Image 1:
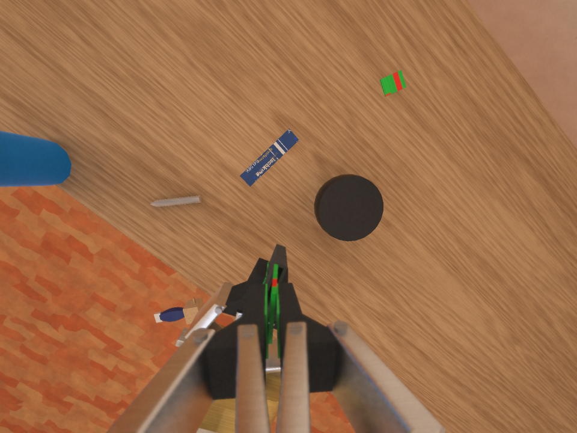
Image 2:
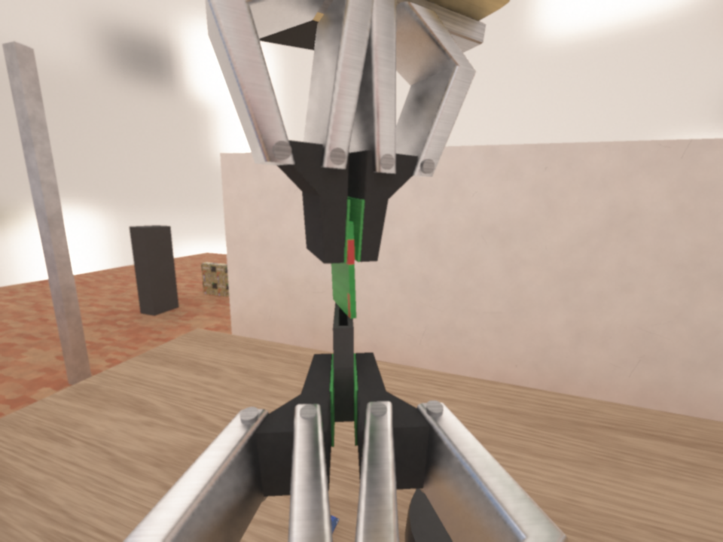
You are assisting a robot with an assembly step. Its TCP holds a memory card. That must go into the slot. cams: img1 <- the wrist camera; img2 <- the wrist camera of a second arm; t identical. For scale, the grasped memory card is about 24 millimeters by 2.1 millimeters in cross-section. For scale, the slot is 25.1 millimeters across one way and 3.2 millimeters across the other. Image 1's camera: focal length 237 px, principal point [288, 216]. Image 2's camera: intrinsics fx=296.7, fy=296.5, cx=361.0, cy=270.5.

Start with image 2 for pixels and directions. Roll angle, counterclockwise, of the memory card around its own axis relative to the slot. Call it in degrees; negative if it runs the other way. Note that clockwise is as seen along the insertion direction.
16

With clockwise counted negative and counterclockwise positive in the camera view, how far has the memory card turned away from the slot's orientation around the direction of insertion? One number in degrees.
+16°

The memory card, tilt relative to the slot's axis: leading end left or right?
right

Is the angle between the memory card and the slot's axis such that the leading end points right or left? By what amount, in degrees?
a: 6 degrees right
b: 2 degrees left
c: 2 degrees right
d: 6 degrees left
c

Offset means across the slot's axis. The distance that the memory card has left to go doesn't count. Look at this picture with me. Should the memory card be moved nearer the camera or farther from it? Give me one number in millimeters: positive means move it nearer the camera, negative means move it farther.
+2.4 mm

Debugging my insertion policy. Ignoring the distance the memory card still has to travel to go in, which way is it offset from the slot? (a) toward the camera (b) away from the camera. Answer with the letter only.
b

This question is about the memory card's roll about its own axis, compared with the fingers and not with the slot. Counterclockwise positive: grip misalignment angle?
-5°
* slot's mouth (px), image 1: [272, 287]
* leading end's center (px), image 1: [274, 284]
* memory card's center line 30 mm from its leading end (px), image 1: [271, 316]
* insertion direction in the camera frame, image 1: [-0.05, -0.20, 0.98]
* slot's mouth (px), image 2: [343, 312]
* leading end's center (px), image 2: [343, 308]
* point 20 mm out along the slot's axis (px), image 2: [342, 258]
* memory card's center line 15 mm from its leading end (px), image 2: [341, 268]
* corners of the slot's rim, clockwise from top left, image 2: [339, 302], [347, 301], [348, 325], [338, 326]
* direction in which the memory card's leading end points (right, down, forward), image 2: [0.03, 0.98, 0.20]
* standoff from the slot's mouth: 0.8 mm
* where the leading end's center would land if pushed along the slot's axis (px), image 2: [343, 310]
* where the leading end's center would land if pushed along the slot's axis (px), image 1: [274, 283]
